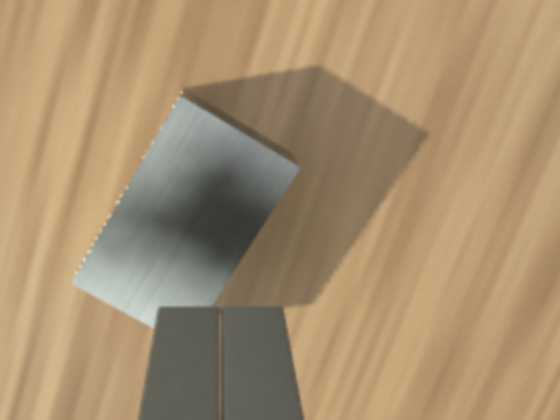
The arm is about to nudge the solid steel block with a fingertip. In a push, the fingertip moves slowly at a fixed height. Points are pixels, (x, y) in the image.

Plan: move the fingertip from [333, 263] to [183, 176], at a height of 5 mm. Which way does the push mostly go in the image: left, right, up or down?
left

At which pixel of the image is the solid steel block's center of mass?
[184, 217]

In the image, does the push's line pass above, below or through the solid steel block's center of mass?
Above it

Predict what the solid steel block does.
It slides, and turns counterclockwise by about 30° (seen from above).
